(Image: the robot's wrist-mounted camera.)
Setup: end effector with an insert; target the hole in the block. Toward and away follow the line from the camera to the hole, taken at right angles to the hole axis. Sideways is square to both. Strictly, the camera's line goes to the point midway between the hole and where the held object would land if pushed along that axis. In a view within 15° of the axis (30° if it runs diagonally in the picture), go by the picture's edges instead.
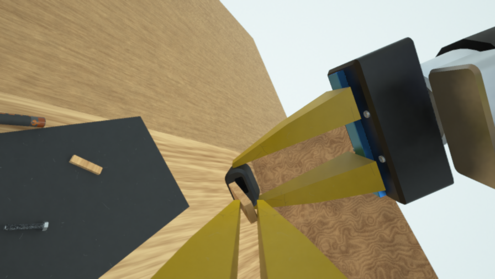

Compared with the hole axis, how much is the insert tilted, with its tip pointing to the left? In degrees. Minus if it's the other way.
19
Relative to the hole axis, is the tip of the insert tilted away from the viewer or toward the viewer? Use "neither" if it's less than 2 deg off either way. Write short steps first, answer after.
Tip at (234, 190)
30 mm back along its center line: (245, 204)
If it were straight, that would be at (223, 212)
The difference has a component of 13.4 px toward the viewer
At about 1.54 px/mm, that's 13.4 / 1.54 = 8.7 mm
Its rear end leans asin(8.7 / 30) = 17° that way, so its tip points away from the viewer
Answer: Away
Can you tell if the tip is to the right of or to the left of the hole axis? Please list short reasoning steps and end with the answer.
Tip at (234, 190), hole at (241, 185)
Gap along the axis ≈ 5.0 mm
Pushed straight in, it lands at (235, 187)
Its miss has a component of 4.6 px to the left
Scale that way ≈ 1.39 px/mm
Offset = 4.6 / 1.39 = 3.3 mm
Answer: Left
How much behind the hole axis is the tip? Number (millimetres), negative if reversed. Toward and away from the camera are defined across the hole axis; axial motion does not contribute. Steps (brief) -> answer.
Tip at (234, 190), hole at (241, 185)
Gap along the axis ≈ 5.0 mm
Pushed straight in, it lands at (235, 187)
Its miss has a component of 3.7 px away from the viewer
Scale that way ≈ 1.27 px/mm
Offset = 3.7 / 1.27 = 2.9 mm
Answer: 2.9
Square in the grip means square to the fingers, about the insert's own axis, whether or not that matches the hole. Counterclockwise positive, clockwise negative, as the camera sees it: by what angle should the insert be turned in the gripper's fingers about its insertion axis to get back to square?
-22°
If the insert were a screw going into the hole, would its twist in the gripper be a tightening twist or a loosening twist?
It would be a loosening twist of 22 degrees.
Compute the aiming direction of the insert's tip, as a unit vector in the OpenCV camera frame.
[-0.26, -0.07, 0.96]
